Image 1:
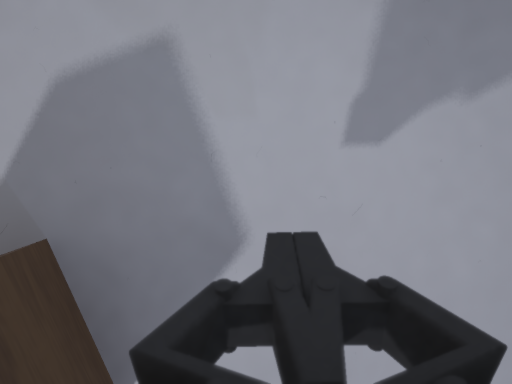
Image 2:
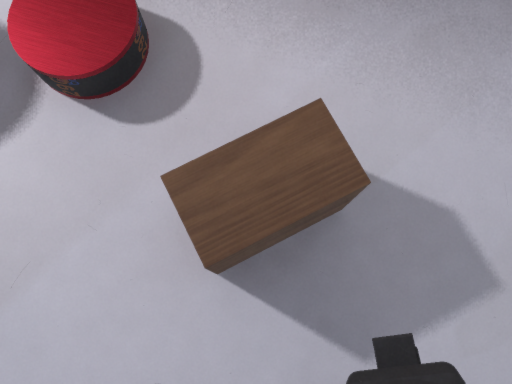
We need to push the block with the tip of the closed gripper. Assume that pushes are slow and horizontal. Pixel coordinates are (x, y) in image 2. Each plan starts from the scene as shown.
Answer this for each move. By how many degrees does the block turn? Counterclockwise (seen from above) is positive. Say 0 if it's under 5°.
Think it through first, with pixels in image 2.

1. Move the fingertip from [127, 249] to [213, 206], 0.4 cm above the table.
Center of mass: [263, 195]
Looking along the push, its line passes 1.5 cm left of the center of mass.
Pushing on the left turns it clockwise.
Answer: -12

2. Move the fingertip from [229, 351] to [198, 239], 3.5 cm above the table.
Center of mass: [263, 195]
Looking along the push, its line passes 4.4 cm left of the center of mass.
Pushing on the left turns it clockwise.
Answer: -32
